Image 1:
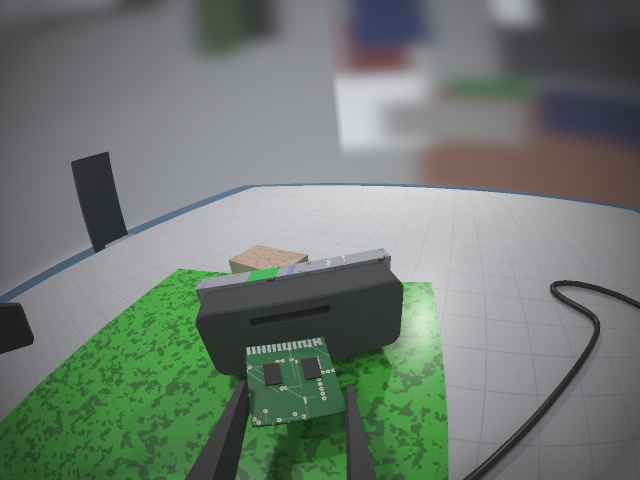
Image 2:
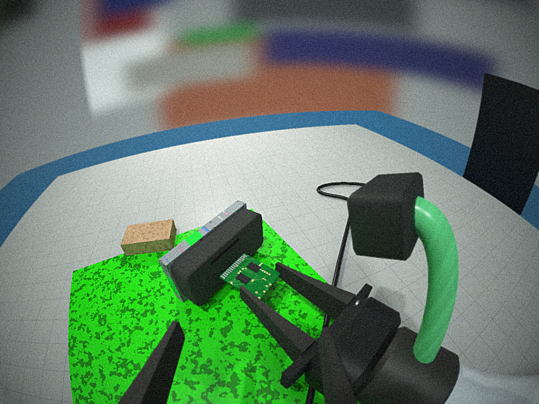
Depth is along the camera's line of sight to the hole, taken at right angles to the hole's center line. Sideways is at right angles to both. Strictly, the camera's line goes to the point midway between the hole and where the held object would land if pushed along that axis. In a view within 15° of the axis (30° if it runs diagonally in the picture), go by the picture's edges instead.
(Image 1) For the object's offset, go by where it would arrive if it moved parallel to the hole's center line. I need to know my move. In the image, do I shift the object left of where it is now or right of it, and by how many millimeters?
Right of it, 3.7 mm
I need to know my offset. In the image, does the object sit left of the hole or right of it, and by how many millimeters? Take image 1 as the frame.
Left of it, 3.7 mm
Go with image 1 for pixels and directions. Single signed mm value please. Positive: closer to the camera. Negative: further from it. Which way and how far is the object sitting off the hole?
-6.4
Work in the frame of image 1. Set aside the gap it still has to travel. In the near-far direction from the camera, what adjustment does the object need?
Move it nearer the camera.
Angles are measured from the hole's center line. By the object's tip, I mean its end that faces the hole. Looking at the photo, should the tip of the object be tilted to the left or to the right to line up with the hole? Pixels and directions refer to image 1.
To the right.
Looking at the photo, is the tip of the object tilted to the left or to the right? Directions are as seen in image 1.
To the left.
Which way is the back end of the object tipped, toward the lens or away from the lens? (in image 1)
Away from the lens
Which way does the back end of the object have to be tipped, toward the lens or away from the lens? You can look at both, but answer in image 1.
Toward the lens
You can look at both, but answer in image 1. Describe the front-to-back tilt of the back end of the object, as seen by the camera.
Leaning away from the camera
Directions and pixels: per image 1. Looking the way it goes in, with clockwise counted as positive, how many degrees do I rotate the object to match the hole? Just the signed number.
-5
